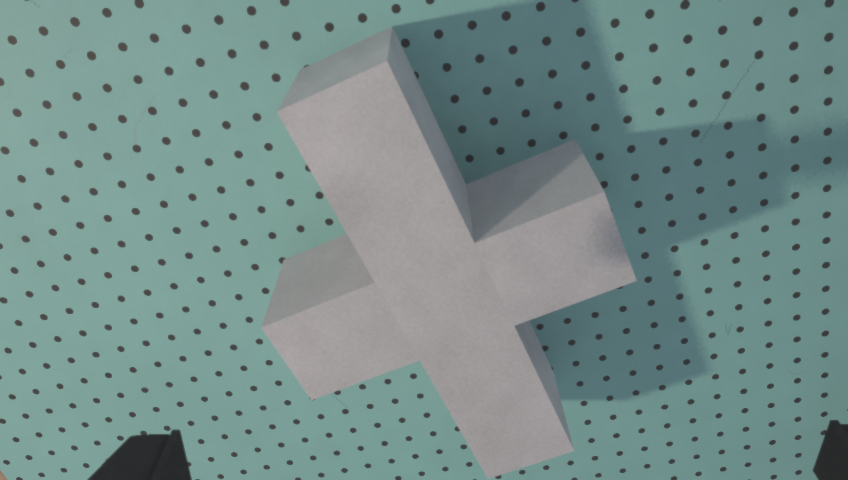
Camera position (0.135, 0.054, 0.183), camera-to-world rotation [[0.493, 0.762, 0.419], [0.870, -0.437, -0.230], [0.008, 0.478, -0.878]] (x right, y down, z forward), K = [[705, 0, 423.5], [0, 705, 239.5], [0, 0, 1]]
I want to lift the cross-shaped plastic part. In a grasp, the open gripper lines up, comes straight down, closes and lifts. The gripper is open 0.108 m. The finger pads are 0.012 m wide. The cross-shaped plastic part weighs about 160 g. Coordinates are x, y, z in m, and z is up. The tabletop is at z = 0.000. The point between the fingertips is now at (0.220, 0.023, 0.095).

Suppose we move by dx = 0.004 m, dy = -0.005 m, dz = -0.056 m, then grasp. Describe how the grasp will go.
The fingers miss it, and close on air.

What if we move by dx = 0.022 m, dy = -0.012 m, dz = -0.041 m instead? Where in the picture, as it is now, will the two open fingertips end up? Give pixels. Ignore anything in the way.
(254, 404) and (707, 397)
